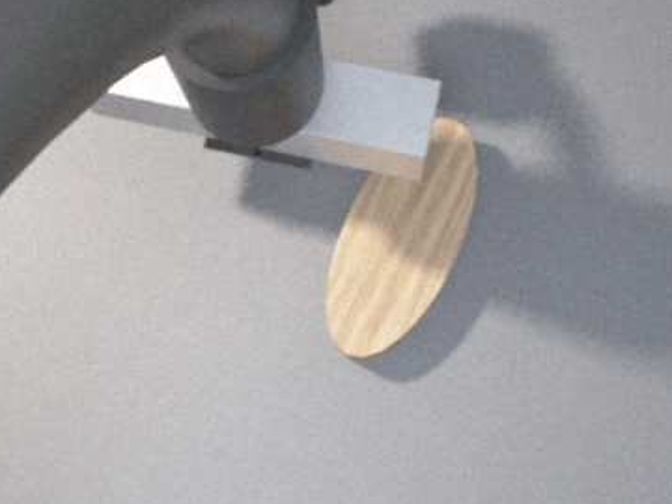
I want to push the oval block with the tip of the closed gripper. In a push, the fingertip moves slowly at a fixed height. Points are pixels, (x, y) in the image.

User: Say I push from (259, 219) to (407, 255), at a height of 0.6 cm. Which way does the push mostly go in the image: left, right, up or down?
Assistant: right

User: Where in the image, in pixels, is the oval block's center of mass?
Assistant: (401, 241)

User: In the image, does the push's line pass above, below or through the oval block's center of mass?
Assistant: Below it

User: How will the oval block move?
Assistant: It slides, and turns counterclockwise by about 10° (seen from above).
